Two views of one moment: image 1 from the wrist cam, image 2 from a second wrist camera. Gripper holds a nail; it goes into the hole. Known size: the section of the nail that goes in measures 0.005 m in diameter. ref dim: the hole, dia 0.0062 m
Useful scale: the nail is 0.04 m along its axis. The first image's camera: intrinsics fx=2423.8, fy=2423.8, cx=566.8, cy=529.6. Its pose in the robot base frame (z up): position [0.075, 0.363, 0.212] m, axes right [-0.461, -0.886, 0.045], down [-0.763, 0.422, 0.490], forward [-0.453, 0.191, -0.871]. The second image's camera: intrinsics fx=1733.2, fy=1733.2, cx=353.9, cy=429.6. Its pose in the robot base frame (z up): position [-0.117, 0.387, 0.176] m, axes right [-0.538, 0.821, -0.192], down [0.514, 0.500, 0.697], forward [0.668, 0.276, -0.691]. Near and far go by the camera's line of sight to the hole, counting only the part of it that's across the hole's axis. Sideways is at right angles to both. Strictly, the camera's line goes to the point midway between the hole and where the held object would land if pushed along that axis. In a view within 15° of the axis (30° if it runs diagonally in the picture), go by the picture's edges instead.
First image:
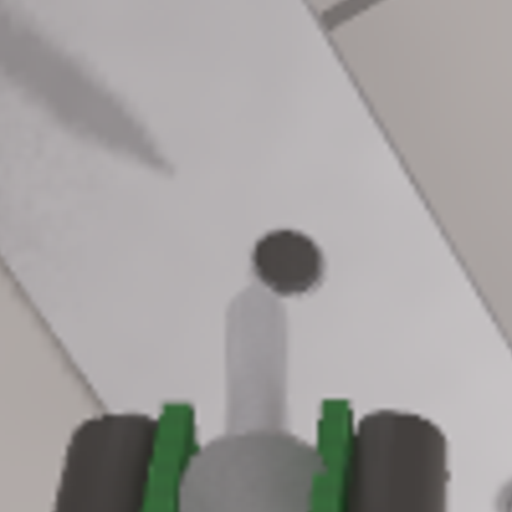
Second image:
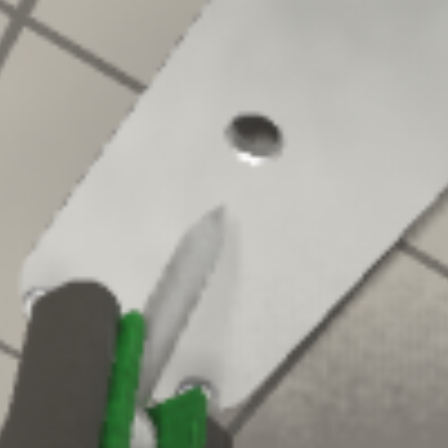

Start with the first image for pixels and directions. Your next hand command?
Tilt the nail's rear end 3.6 degrees left, pivoting on its tip. Move the nail 2.2 mm right and 2.3 mm away from the camera. Then slide it straight in.
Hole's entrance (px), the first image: (285, 265)
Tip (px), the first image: (257, 281)
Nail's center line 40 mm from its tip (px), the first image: (257, 500)
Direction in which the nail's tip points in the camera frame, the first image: [-0.11, -0.47, 0.87]
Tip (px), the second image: (222, 205)
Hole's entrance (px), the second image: (254, 138)
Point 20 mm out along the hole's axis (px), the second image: (212, 244)
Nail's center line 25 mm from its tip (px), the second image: (152, 339)
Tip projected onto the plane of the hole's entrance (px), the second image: (242, 156)
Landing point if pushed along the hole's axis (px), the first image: (264, 237)

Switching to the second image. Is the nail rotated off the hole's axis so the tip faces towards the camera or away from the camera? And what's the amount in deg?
Away, 1.8 degrees

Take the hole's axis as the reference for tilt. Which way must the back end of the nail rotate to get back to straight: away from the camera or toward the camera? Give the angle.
Away from the camera, 1.8°
